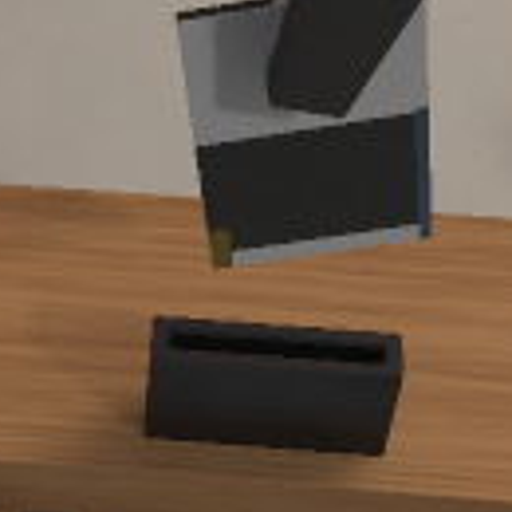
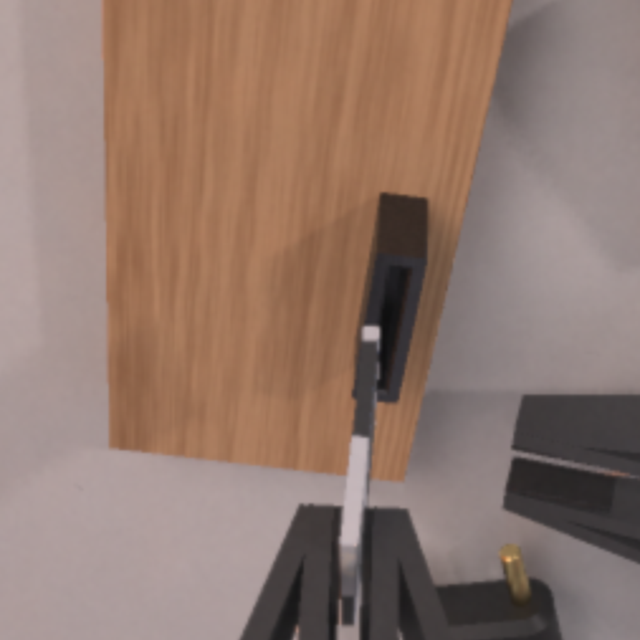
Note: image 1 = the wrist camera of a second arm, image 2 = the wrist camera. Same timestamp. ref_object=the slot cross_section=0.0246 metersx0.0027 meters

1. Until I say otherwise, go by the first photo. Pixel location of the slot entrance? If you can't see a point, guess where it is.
(276, 345)

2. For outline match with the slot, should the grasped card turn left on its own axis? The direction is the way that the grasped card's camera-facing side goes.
yes

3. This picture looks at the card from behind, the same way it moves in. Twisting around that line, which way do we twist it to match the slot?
Clockwise.

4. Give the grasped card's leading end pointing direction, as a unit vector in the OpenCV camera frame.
[0.21, 0.69, 0.69]

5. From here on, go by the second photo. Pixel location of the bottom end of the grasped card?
(370, 377)

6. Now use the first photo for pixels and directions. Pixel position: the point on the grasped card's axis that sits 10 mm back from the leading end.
(313, 177)

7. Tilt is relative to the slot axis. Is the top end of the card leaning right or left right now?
Left

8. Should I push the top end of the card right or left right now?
Right

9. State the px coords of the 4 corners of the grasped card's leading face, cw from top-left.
(211, 258), (428, 227), (431, 239), (212, 270)

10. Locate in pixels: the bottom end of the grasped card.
(320, 249)

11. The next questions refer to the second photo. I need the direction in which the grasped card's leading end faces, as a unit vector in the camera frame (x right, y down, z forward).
[0.09, -0.85, 0.52]

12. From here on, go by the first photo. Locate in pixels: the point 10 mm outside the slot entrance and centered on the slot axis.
(286, 282)

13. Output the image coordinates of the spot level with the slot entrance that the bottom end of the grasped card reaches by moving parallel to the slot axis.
(304, 333)

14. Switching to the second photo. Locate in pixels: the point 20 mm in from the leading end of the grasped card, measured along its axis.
(356, 504)

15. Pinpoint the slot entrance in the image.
(387, 332)

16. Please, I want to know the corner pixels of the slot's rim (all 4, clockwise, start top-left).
(390, 267), (409, 269), (385, 392), (367, 390)

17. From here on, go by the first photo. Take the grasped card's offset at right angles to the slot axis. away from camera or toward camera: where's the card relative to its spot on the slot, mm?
away from camera, 2.9 mm

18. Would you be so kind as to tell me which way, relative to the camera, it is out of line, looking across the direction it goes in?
Away from the camera

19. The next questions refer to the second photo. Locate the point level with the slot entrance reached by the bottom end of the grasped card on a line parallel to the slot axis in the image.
(373, 313)

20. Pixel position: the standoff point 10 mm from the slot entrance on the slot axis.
(385, 380)
